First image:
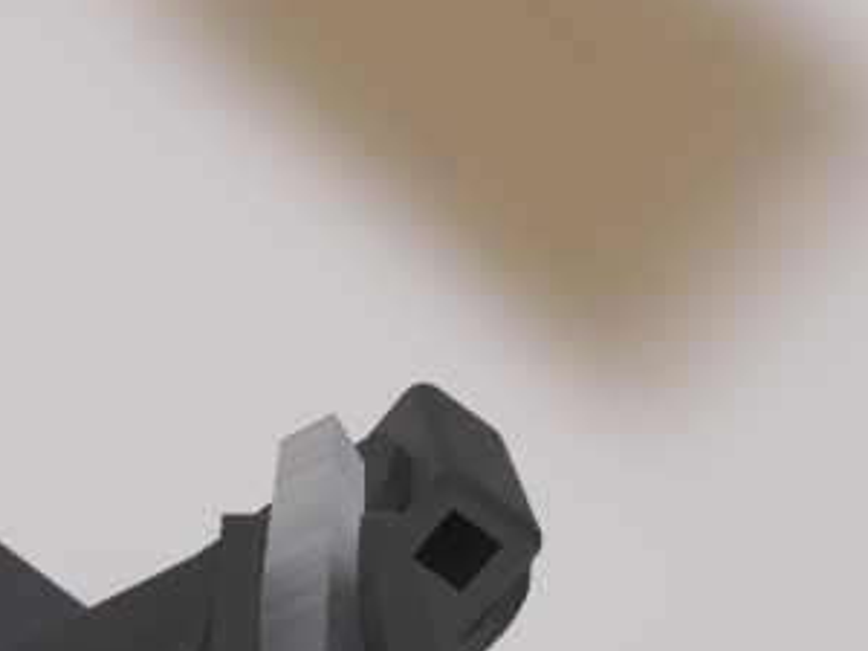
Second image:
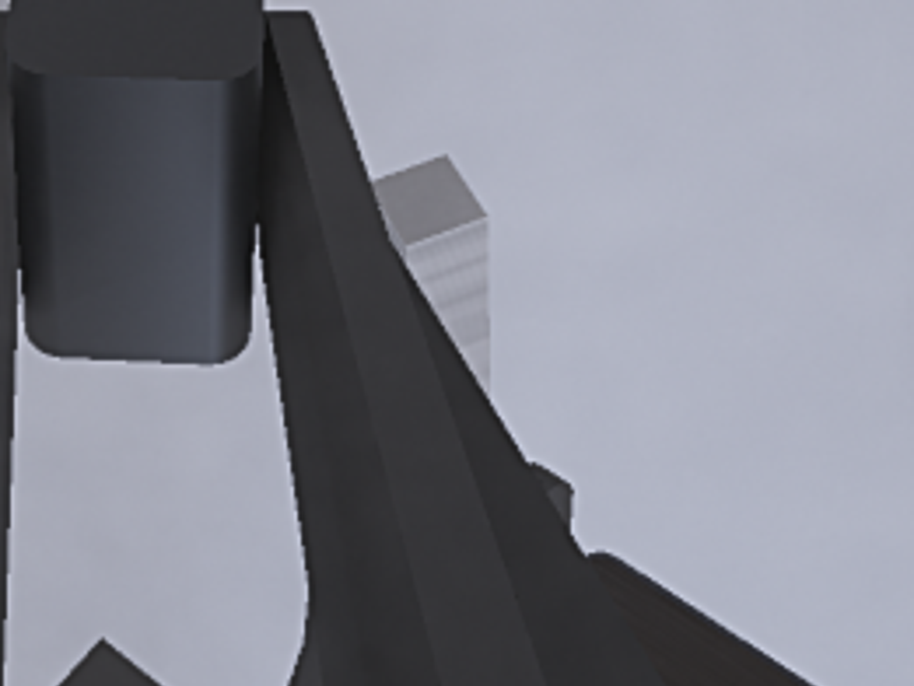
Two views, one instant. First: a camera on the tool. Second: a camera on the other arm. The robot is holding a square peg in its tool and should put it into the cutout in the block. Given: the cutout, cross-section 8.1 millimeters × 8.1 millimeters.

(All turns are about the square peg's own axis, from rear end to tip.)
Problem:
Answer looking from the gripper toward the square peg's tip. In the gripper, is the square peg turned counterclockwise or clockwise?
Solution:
Counterclockwise
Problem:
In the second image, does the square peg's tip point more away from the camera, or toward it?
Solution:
Toward
